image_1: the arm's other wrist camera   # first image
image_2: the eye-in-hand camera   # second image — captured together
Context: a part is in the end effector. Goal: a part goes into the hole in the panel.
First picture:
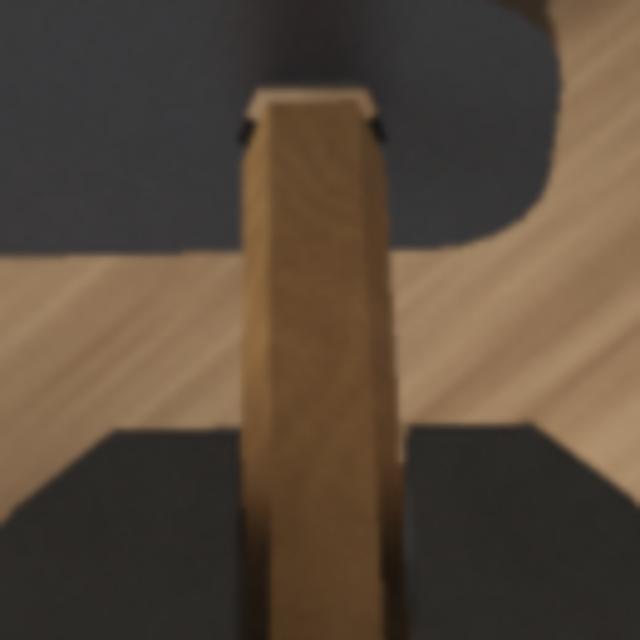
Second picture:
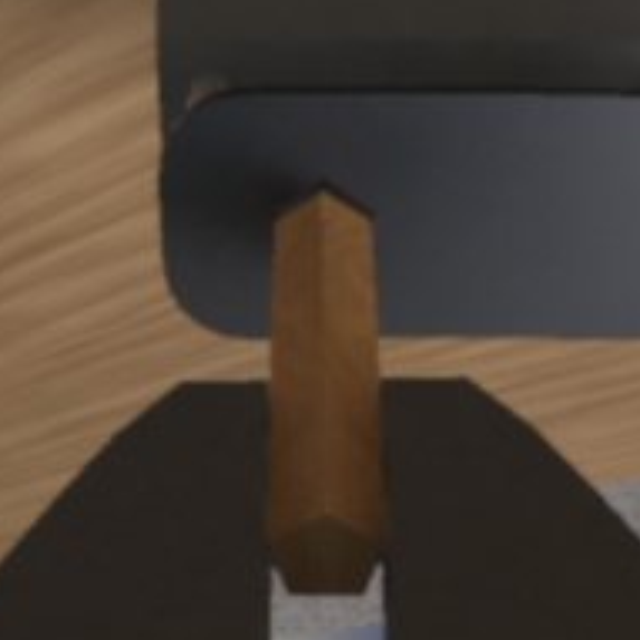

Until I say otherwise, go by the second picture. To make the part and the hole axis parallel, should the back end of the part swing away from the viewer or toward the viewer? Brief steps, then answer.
Leading end at [323, 233]
50 mm back along its center line: [325, 498]
If it were straight, that would be at [327, 435]
The difference has a component of 65.7 px away from the viewer
At about 9.16 px/mm, that's 65.7 / 9.16 = 7.2 mm
Its back end leans asin(7.2 / 50) = 8° that way, so its leading end points toward the viewer
=> toward
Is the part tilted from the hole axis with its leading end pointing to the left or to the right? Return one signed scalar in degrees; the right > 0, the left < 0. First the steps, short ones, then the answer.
Leading end at [323, 233]
50 mm back along its center line: [325, 498]
If it were straight, that would be at [327, 435]
The difference has a component of 3.6 px to the left
At about 10.58 px/mm, that's 3.6 / 10.58 = 0.3 mm
Its back end leans asin(0.3 / 50) = 0° that way
=> 0
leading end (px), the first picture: [313, 143]
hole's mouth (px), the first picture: [311, 124]
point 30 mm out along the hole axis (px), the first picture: [317, 430]
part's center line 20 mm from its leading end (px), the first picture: [318, 318]
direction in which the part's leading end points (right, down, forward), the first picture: [0.01, -0.80, 0.59]
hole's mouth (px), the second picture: [323, 228]
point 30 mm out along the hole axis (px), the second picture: [326, 333]
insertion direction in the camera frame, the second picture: [0.04, -0.54, 0.84]
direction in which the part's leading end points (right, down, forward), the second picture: [0.04, -0.65, 0.76]
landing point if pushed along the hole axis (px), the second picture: [322, 227]
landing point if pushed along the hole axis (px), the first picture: [312, 124]
